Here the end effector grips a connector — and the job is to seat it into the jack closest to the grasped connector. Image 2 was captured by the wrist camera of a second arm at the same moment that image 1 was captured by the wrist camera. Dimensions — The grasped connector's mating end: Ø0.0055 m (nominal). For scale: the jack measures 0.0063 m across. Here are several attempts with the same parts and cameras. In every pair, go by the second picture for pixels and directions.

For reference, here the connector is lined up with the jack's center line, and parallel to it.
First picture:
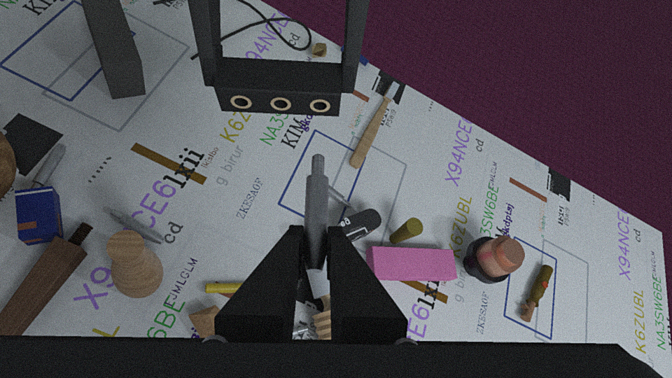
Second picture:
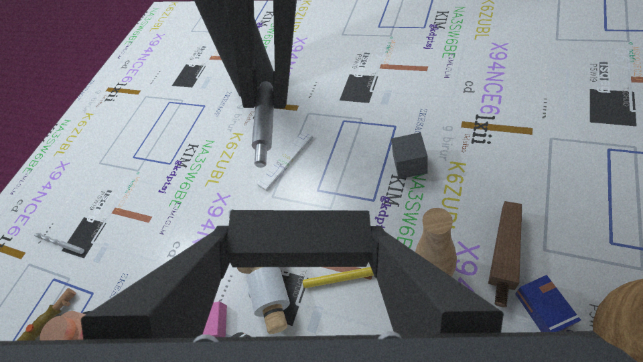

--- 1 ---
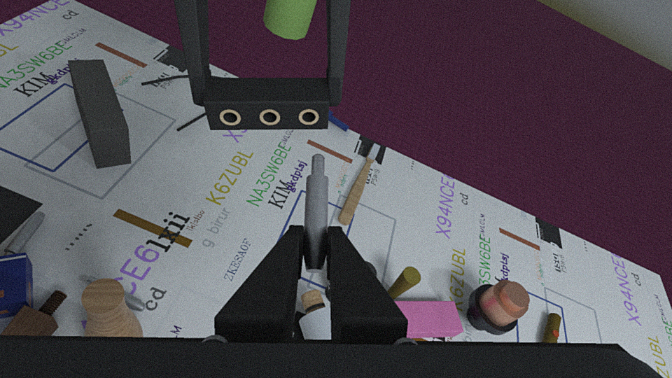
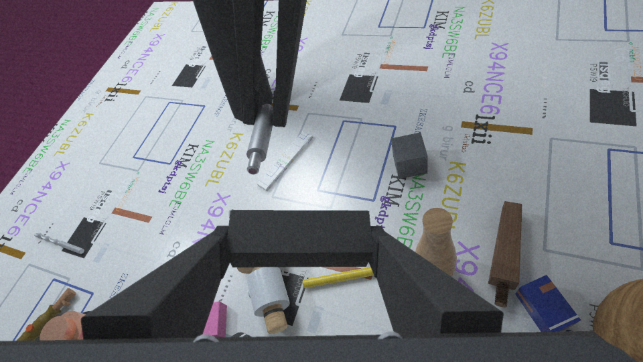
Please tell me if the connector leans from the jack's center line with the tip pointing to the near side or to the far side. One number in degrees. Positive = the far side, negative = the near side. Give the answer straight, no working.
-13
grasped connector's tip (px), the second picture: (252, 171)
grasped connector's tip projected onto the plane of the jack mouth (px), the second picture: (248, 219)
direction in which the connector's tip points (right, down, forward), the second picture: [-0.03, 0.71, -0.70]

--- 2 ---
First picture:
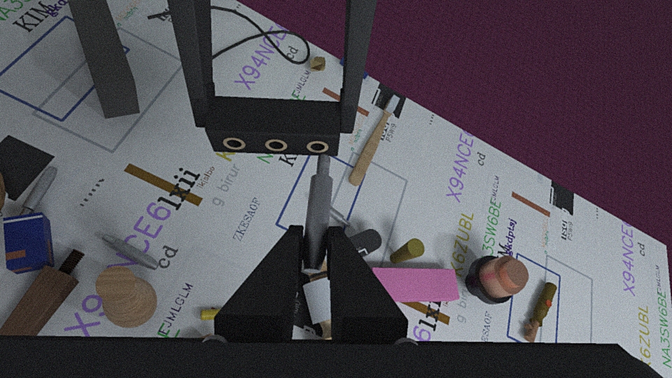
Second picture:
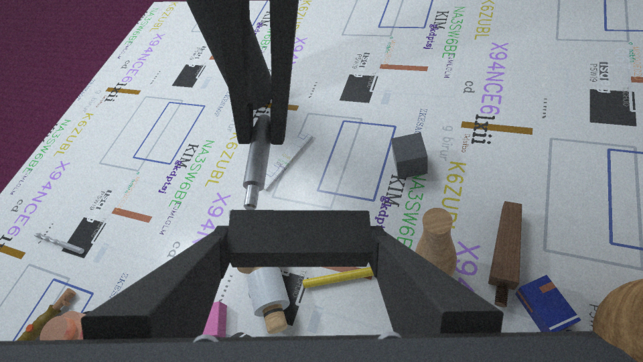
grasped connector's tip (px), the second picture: (249, 208)
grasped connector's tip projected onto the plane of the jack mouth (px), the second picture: (248, 218)
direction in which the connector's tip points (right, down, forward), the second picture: [-0.05, 0.85, -0.52]

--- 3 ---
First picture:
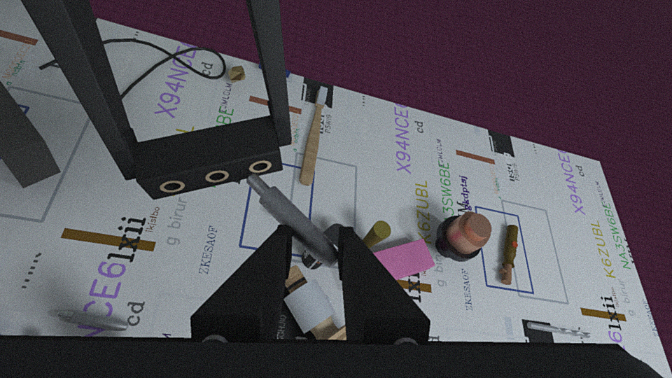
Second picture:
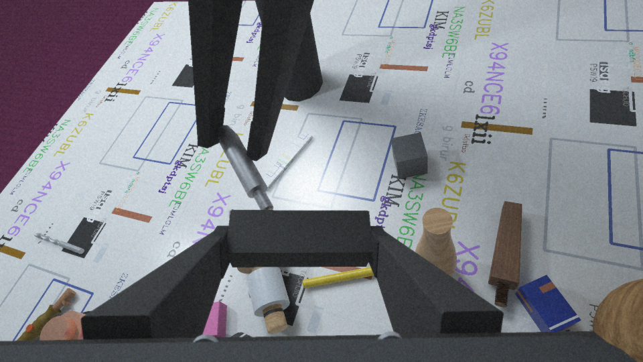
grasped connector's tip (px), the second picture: (268, 211)
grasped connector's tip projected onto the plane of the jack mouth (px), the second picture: (268, 218)
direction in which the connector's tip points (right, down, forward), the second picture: [0.50, 0.76, -0.42]

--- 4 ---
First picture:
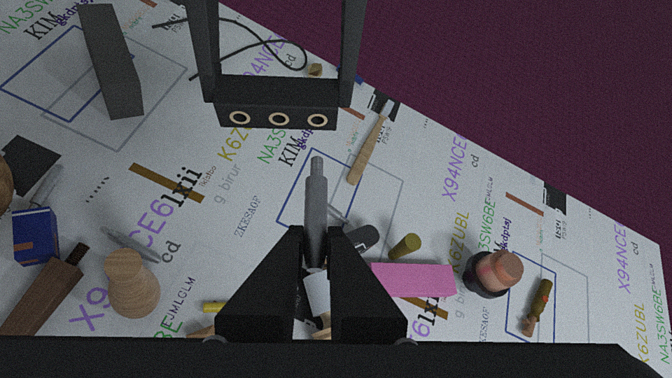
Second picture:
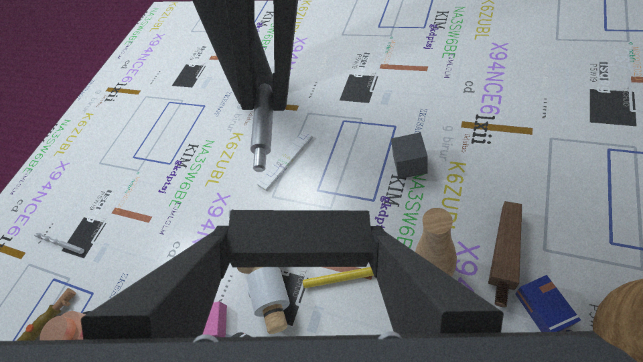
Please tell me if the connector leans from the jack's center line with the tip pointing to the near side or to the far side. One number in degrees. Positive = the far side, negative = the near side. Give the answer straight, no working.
0
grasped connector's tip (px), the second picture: (259, 170)
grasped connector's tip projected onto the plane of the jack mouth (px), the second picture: (255, 215)
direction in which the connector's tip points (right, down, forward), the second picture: [0.02, 0.86, -0.51]
